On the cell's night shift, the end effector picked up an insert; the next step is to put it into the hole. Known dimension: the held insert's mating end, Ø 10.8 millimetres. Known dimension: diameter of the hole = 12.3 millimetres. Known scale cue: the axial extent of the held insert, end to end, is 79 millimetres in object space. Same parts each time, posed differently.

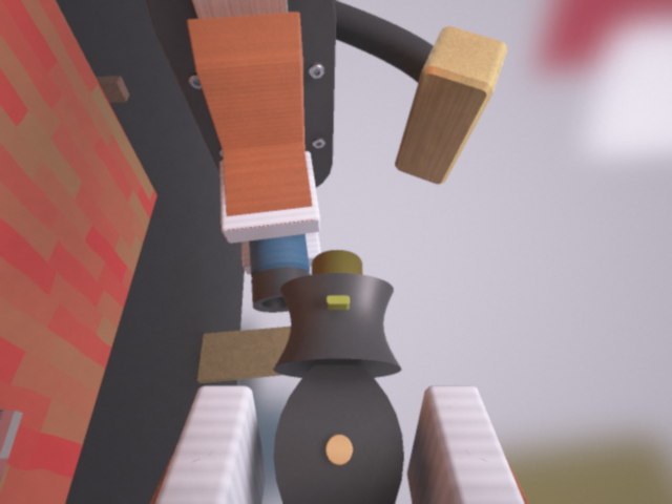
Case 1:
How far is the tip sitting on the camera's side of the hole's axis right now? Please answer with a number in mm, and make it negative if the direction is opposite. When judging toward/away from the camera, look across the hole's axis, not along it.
29.0

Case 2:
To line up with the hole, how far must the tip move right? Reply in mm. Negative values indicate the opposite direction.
-14.0
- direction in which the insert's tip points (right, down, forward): [0.00, -0.85, 0.53]

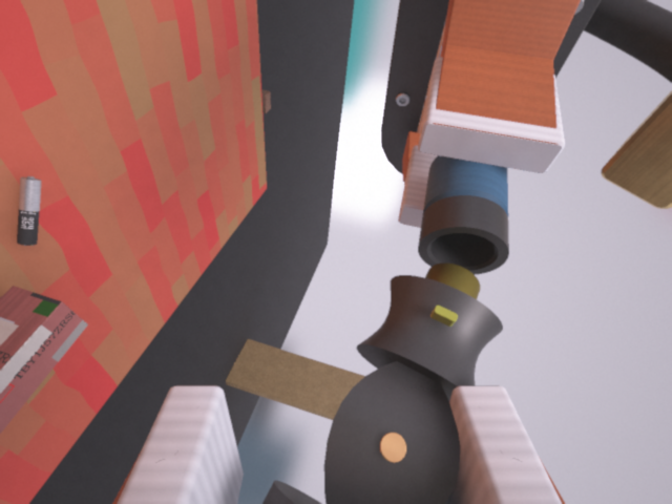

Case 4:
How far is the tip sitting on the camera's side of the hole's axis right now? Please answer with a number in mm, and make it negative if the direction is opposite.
-4.0

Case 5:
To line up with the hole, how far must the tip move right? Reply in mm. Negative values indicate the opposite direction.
1.1
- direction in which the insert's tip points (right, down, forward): [0.47, -0.75, 0.46]

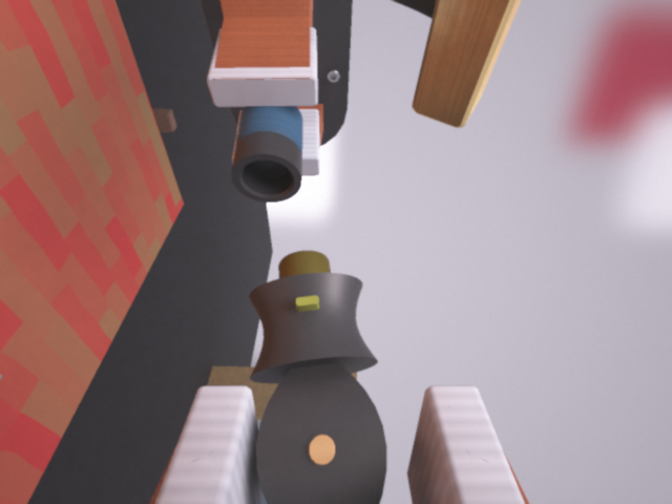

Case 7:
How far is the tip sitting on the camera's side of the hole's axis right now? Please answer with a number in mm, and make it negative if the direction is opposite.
2.1

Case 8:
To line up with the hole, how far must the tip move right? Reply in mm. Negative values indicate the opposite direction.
-9.2
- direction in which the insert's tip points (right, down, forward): [-0.13, -0.85, 0.52]

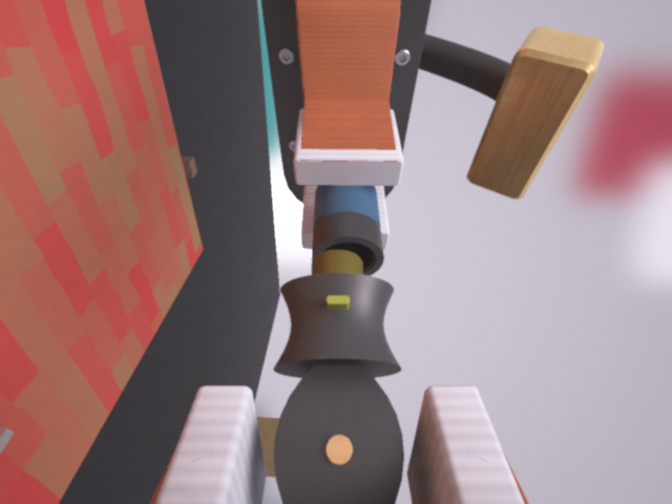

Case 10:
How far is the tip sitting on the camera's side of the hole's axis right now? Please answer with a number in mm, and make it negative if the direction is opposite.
7.3

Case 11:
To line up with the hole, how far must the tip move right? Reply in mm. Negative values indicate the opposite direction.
2.4
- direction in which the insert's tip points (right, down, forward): [0.00, -0.85, 0.53]
